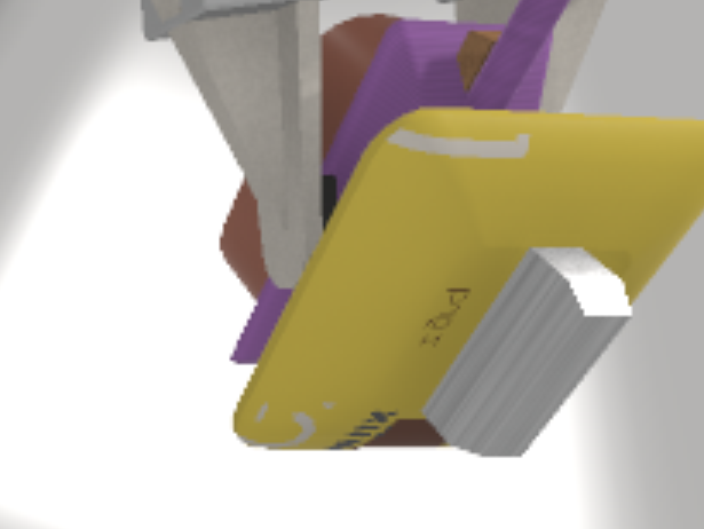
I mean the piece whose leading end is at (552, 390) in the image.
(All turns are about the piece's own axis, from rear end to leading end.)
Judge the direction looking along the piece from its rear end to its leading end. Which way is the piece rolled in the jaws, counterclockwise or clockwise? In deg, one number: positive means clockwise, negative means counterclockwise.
-10.3

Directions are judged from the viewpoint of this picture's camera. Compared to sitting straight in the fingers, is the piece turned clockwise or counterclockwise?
Clockwise

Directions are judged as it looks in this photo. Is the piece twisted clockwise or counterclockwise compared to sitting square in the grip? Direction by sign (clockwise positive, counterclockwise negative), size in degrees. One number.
10.3
